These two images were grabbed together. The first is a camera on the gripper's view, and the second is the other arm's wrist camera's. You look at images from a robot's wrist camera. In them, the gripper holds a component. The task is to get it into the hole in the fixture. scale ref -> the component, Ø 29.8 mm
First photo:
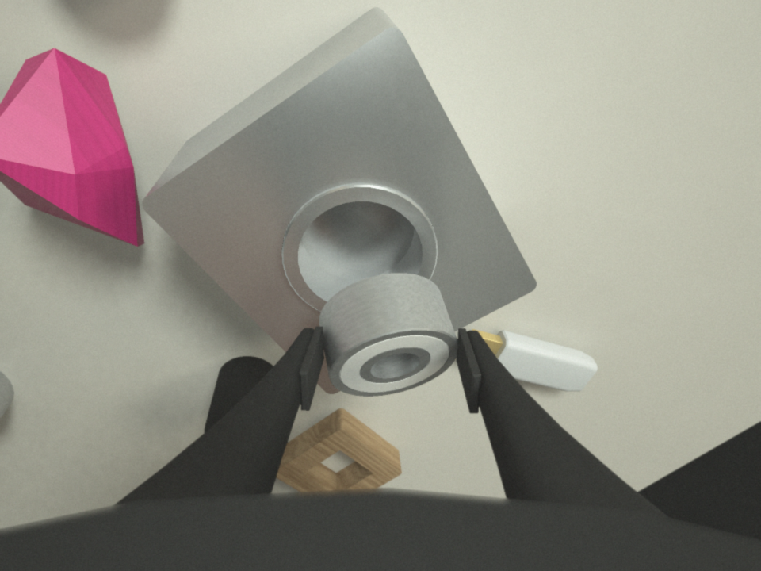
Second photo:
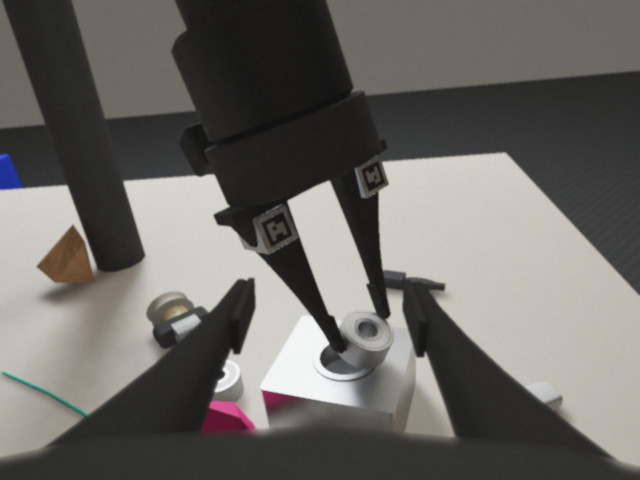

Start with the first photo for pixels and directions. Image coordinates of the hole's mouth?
[360, 258]
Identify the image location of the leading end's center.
[381, 312]
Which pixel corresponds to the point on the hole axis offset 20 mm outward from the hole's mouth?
[365, 306]
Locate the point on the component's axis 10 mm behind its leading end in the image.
[390, 348]
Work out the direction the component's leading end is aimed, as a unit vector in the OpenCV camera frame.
[-0.22, -0.79, 0.58]
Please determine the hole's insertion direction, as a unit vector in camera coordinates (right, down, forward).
[-0.08, -0.55, 0.83]
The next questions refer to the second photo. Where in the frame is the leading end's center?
[360, 346]
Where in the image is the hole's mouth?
[345, 356]
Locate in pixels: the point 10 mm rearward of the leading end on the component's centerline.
[365, 334]
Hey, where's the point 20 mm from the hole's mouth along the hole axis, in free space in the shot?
[342, 328]
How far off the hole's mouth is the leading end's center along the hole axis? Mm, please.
9.9 mm
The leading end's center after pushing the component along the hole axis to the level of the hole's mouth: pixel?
[361, 360]
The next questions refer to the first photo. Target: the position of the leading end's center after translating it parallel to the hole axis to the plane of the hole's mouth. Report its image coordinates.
[377, 289]
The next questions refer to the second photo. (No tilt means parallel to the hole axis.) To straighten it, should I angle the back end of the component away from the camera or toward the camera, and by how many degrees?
Away from the camera, 11 degrees
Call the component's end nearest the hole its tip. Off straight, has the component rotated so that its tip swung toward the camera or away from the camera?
Away from the camera
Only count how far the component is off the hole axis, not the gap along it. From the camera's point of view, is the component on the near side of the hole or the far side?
The near side.
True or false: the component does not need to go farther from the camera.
False
